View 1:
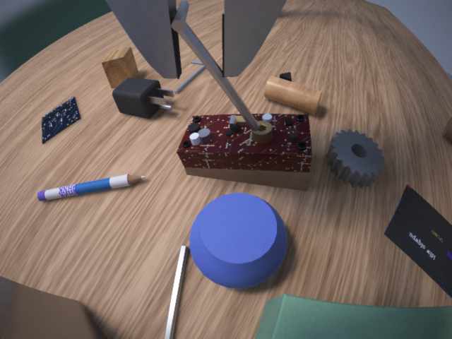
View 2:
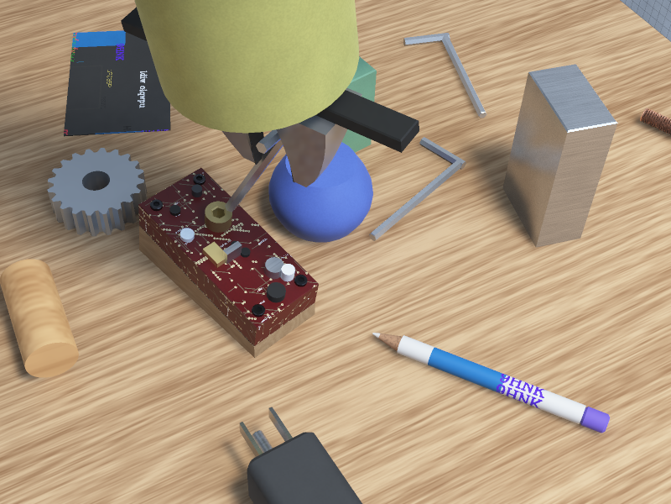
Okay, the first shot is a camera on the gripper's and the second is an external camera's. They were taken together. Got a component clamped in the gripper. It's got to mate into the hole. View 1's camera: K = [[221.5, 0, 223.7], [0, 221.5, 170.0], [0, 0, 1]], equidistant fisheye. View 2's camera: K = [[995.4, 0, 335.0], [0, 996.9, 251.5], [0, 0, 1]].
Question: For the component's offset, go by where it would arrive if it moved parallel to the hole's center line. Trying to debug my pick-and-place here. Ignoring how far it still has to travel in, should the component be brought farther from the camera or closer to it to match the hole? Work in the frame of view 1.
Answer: Farther

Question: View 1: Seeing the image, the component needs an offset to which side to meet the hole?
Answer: The right

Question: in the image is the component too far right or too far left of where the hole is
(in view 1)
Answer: too far left

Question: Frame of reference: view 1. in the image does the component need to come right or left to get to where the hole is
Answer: right

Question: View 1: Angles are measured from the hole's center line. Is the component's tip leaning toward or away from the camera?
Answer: It's leaning away from the camera.

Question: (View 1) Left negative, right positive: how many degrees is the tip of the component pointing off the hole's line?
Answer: 17°

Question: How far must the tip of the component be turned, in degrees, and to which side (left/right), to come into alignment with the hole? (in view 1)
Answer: 17 degrees, left

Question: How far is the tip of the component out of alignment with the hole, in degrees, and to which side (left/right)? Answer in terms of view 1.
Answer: 17 degrees, right

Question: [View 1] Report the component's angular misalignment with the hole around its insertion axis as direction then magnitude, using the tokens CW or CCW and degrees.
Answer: CCW 12

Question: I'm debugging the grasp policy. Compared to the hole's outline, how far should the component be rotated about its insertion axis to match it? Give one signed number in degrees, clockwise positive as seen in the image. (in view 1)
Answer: 12°
